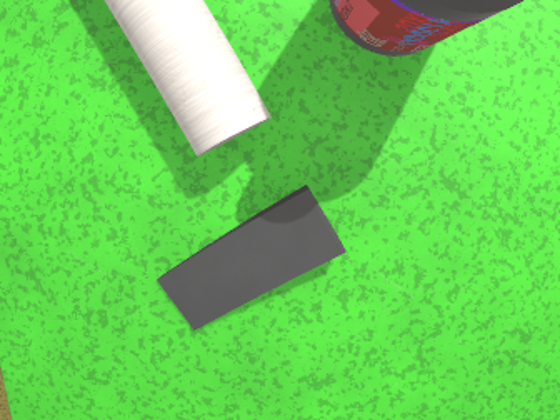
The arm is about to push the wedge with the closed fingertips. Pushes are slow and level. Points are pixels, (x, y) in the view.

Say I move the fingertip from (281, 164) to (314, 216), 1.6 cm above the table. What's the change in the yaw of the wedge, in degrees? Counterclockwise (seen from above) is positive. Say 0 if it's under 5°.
-17

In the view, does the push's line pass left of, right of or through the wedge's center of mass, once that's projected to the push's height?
Right of it

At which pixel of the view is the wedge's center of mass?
(266, 250)

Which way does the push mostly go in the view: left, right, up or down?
down
